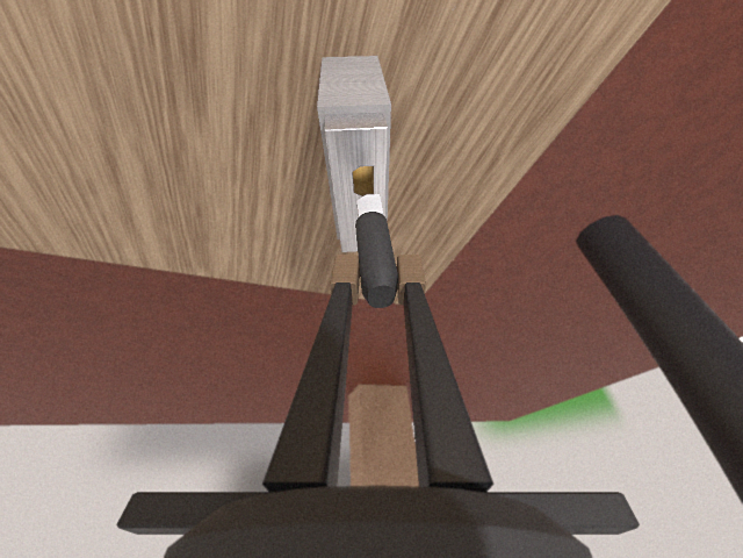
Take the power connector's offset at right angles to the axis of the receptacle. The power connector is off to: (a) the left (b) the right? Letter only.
b

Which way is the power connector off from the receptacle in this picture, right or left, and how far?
Right, 1 mm

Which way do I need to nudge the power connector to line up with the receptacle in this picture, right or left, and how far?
Left, 1 mm

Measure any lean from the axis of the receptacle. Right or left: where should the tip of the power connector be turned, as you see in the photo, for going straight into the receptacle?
right

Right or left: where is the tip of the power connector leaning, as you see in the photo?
left
